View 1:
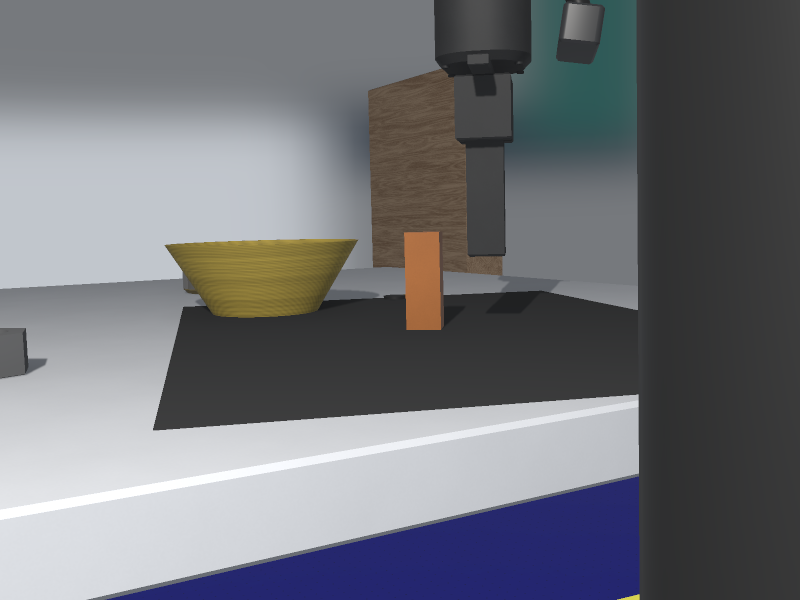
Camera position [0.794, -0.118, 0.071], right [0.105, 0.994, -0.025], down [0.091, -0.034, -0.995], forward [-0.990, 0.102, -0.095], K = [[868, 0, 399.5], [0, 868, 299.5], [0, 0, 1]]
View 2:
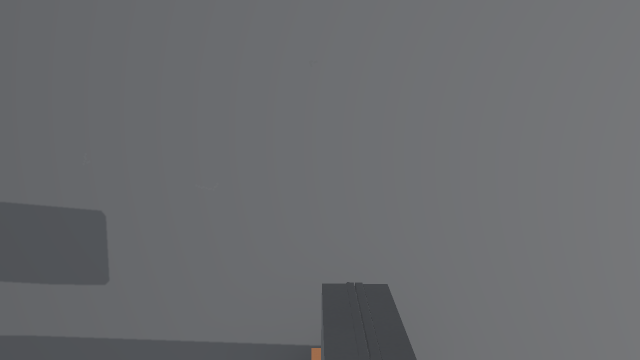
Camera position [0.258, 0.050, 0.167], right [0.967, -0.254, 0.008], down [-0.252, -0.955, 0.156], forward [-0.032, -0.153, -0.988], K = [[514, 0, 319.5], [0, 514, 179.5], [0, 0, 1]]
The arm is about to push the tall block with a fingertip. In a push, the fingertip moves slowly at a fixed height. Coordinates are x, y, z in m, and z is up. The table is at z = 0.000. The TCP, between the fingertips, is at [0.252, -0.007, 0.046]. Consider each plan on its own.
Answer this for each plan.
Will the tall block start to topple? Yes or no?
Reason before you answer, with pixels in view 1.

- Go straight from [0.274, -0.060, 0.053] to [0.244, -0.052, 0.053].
Center of mass: [424, 280]
Path: [407, 248] to [413, 246]
The push is 0.053 m up, and the edge of the base is 0.011 m past the center of mass.
Tipping takes table friction over about 0.2, and most tables have more.
Answer: Yes

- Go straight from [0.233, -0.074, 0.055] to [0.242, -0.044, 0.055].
Center of mass: [424, 280]
Path: [378, 243] to [425, 242]
The push is 0.055 m up, and the edge of the base is 0.011 m past the center of mass.
Tipping takes table friction over about 0.2, and most tables have more.
Answer: Yes
